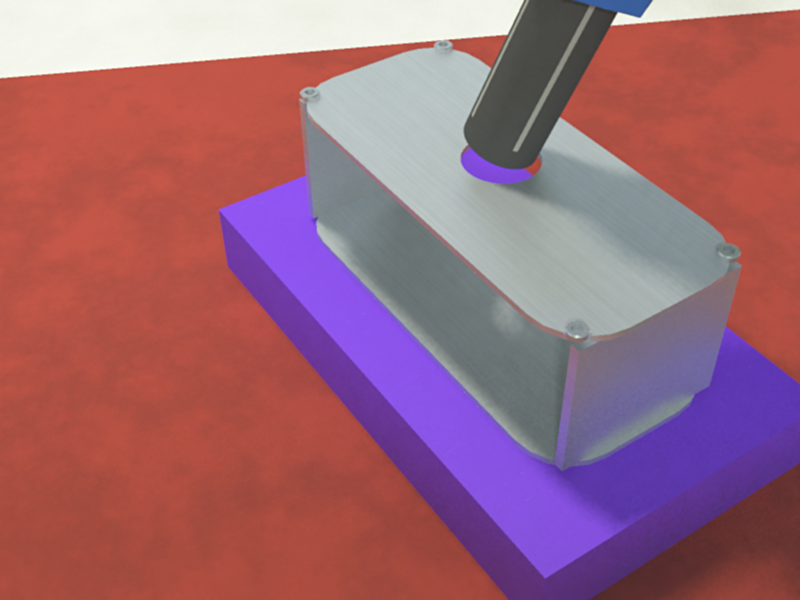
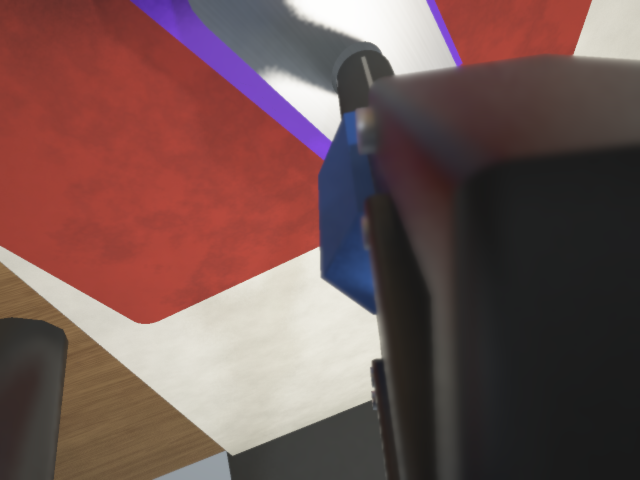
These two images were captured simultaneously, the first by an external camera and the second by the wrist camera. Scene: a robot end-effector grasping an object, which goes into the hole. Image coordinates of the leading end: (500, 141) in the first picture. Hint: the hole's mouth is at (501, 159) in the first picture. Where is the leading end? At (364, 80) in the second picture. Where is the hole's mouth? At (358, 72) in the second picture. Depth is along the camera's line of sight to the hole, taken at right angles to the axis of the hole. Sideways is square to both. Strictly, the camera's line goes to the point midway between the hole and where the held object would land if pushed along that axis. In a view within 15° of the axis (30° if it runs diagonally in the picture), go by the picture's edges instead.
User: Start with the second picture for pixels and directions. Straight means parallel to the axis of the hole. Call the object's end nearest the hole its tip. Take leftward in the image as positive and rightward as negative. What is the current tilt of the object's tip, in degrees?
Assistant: -11°

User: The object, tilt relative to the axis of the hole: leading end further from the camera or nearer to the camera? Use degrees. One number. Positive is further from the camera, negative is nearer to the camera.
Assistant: 16

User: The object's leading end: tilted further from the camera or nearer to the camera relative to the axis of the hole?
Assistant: further

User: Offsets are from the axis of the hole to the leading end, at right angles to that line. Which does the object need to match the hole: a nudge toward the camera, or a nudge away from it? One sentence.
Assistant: It needs a nudge toward the camera.

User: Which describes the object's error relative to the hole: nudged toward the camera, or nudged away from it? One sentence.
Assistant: It's nudged away from the camera.
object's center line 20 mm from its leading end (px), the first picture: (529, 86)
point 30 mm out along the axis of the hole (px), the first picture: (507, 64)
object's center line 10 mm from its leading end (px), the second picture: (367, 91)
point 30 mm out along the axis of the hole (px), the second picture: (394, 108)
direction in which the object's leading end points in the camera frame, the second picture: [0.00, -0.72, 0.69]
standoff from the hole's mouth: 5.3 mm
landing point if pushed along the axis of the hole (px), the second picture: (358, 74)
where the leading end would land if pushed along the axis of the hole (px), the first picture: (499, 156)

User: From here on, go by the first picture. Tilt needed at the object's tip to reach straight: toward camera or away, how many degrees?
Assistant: Toward, 4°

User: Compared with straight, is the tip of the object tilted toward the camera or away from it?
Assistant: The tip is tilted 4° away from the camera.
